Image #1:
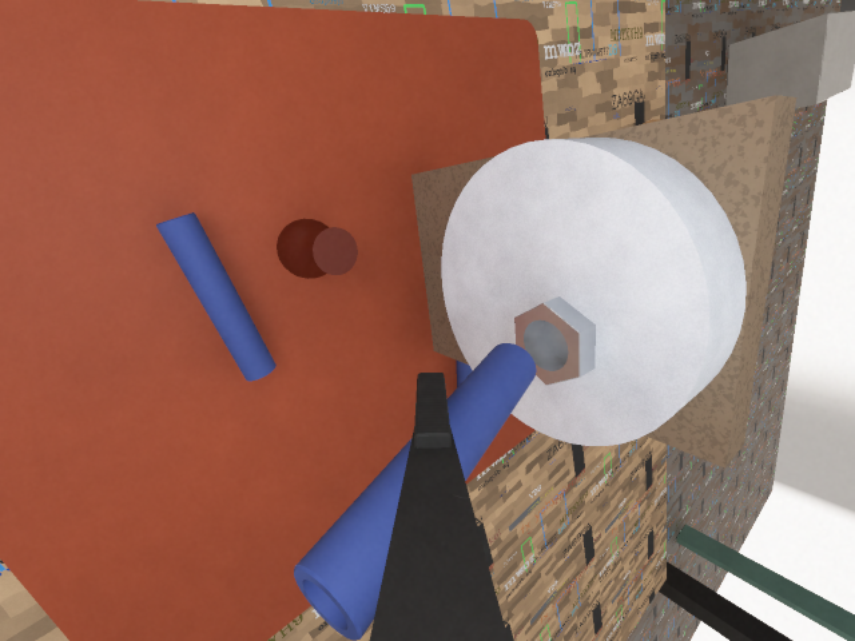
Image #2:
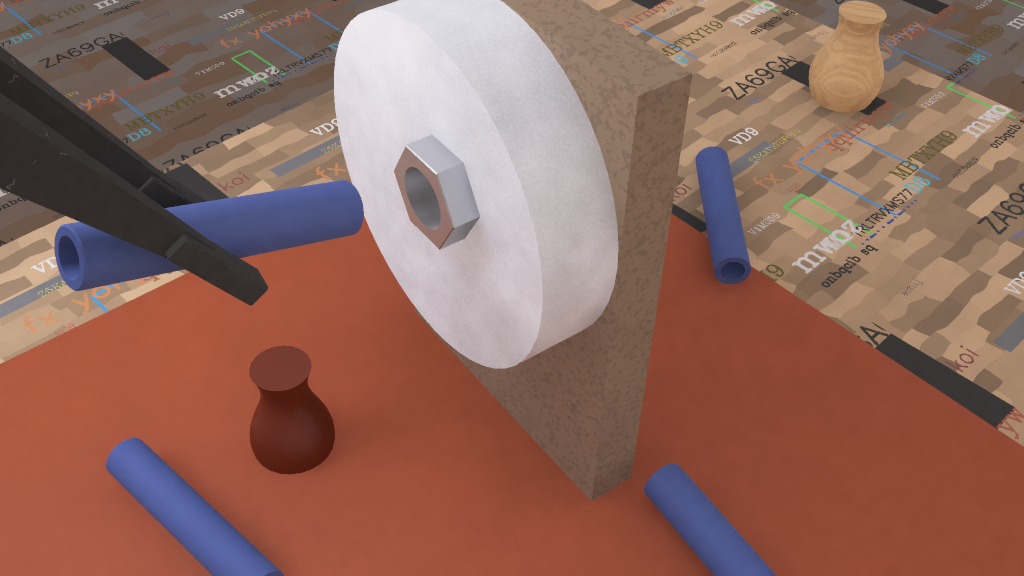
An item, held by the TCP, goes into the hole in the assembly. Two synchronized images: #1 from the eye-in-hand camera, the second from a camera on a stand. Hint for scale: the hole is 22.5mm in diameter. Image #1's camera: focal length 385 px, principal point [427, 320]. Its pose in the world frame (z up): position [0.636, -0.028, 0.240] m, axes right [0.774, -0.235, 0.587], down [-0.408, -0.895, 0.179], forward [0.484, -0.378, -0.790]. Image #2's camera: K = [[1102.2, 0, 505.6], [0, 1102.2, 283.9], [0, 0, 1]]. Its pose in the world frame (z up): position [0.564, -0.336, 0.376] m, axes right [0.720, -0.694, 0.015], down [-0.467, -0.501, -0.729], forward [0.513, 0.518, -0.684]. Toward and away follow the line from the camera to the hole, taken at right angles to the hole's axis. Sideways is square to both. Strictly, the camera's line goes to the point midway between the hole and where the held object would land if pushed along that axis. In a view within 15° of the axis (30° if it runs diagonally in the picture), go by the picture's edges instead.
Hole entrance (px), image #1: [544, 345]
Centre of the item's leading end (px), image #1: [512, 365]
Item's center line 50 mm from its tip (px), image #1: [440, 456]
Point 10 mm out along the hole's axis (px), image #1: [529, 353]
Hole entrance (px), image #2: [422, 198]
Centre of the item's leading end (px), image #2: [346, 207]
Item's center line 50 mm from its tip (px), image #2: [209, 232]
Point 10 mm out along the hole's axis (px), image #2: [397, 209]
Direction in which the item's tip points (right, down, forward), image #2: [0.70, -0.19, 0.69]
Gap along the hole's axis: 27.0 mm
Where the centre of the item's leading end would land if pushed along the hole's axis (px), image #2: [416, 178]
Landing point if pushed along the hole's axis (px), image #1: [557, 342]

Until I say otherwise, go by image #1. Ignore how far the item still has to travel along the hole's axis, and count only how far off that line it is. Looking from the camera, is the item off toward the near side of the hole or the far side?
Near side

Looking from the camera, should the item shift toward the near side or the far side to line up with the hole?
Far side

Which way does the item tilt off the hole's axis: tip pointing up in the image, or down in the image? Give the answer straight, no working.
Up

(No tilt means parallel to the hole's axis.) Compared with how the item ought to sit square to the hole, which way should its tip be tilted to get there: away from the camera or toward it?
Toward it

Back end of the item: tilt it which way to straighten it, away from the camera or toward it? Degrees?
Away from the camera, 12°
